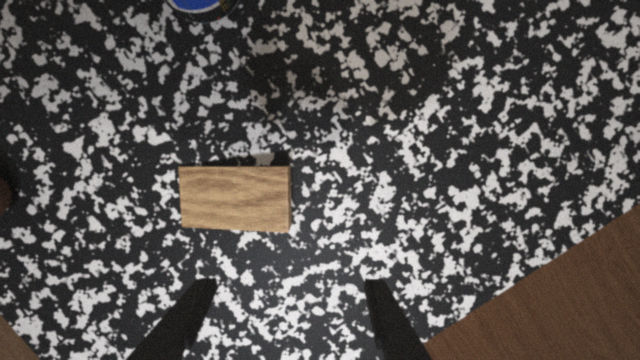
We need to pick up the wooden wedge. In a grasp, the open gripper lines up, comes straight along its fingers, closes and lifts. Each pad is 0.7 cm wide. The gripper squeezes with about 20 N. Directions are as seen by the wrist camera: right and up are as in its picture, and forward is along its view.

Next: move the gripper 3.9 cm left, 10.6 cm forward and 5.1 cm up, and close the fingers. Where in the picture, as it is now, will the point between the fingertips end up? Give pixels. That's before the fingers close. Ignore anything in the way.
[261, 175]

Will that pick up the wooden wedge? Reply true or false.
false
